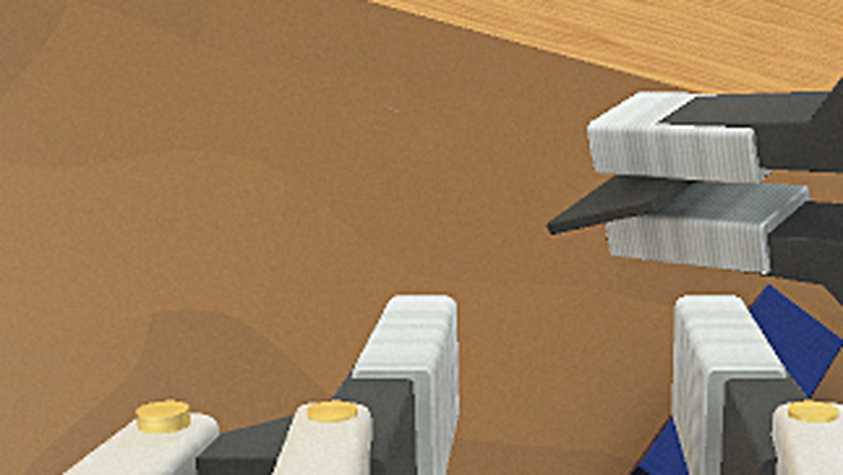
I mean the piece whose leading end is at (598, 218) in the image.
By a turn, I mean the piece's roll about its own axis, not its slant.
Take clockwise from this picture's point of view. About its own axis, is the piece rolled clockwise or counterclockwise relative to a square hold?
counterclockwise

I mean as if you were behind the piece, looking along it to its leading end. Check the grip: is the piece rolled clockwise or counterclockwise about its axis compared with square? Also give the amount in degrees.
clockwise, 16 degrees

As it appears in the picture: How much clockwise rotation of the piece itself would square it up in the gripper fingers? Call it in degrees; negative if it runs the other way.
16

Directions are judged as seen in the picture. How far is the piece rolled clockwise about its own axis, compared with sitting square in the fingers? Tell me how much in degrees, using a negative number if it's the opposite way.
-16
